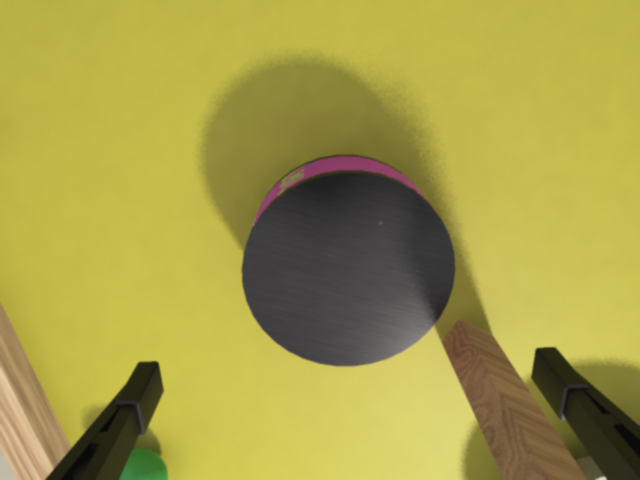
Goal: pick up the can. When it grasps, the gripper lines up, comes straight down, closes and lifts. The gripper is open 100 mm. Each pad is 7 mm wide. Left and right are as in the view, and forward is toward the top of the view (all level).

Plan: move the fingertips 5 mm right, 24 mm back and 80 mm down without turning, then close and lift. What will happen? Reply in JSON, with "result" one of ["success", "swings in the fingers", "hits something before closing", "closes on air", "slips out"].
{"result": "success"}
